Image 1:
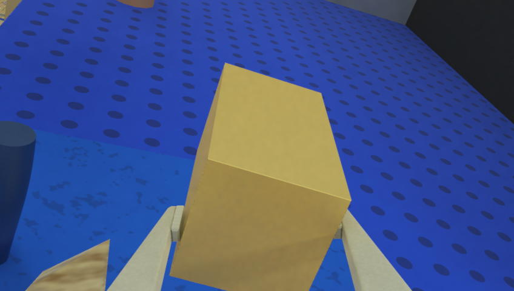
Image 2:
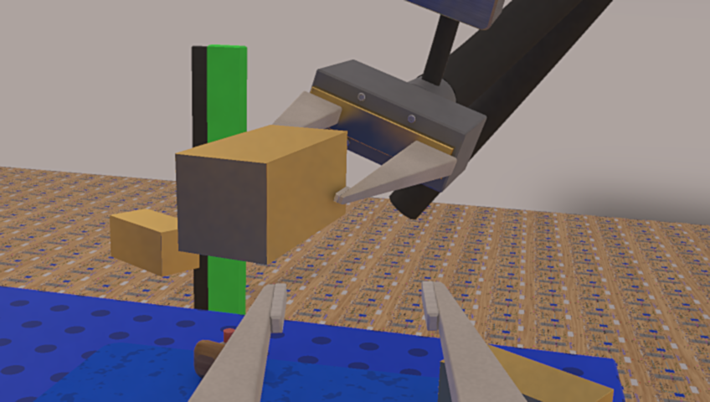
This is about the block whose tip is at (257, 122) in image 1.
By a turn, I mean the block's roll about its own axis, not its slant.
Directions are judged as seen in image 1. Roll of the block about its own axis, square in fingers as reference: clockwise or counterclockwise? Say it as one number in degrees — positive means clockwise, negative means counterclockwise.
19
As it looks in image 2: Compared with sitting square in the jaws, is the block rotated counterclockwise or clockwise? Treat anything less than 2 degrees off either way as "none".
counterclockwise
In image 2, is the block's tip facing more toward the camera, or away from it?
toward
